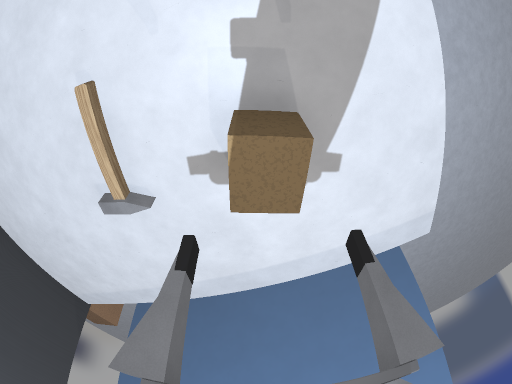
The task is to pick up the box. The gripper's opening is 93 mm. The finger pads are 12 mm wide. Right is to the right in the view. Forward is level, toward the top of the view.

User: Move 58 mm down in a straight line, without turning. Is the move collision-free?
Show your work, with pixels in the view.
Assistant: Path of the gripper's tip: (274, 241) to (268, 185)
Height above the table: 133 mm to 75 mm
Nothing is in the way.
Answer: Yes.
